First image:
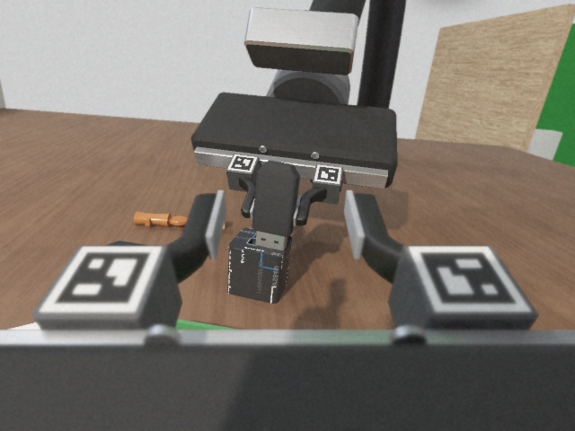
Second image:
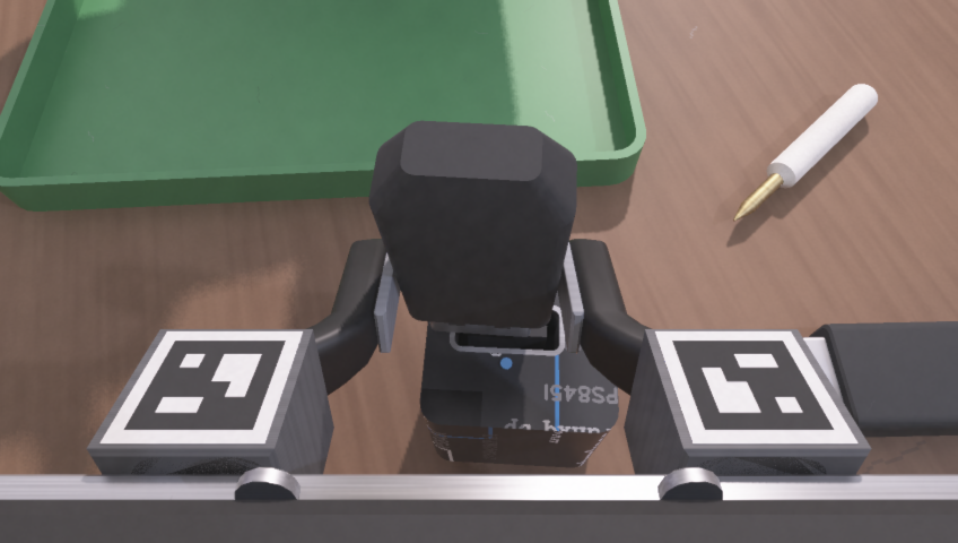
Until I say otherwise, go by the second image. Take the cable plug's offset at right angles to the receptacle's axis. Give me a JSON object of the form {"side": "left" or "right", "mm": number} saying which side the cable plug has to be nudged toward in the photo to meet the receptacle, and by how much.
{"side": "right", "mm": 5}
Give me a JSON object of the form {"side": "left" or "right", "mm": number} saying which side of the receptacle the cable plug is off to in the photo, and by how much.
{"side": "left", "mm": 5}
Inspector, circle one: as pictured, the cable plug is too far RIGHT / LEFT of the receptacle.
Left
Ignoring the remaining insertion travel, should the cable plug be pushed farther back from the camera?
No.
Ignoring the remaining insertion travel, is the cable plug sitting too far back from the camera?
Yes.
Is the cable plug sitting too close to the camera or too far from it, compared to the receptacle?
Too far
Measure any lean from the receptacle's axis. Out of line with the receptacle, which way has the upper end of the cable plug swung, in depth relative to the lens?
Toward the lens
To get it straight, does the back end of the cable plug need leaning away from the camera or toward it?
Away from the camera
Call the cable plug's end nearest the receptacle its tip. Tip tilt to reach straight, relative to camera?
3.1° toward the camera.
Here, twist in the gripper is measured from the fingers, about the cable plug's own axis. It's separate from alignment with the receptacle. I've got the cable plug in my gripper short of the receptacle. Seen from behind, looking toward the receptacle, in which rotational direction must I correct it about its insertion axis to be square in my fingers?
Counter-clockwise
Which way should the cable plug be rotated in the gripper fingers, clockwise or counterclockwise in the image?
Counterclockwise
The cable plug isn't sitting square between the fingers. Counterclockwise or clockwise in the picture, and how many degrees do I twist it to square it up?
Counterclockwise, 4.5°
